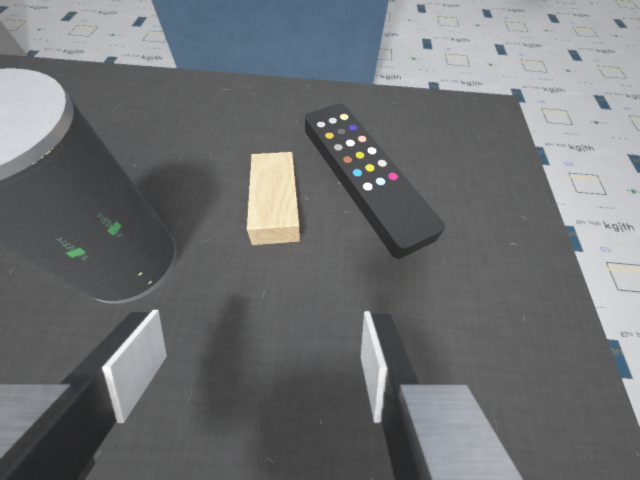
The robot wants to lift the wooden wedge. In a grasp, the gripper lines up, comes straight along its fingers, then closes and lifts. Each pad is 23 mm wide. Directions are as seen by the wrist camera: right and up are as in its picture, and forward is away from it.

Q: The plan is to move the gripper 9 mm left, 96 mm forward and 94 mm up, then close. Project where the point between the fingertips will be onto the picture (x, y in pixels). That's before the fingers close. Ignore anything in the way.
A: (274, 166)

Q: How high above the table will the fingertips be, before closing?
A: 35 mm

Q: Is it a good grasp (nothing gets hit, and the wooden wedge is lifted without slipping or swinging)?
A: No

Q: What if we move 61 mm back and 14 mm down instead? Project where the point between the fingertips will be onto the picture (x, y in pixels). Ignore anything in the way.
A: (215, 478)

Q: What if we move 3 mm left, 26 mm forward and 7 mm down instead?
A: (267, 332)

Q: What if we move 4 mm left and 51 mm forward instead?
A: (273, 307)

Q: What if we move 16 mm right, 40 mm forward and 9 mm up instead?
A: (306, 296)

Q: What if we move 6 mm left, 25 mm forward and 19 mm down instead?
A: (260, 357)

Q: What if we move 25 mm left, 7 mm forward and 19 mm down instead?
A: (210, 372)

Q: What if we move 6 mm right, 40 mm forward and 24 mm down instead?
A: (287, 356)

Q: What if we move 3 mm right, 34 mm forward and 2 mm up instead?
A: (280, 311)
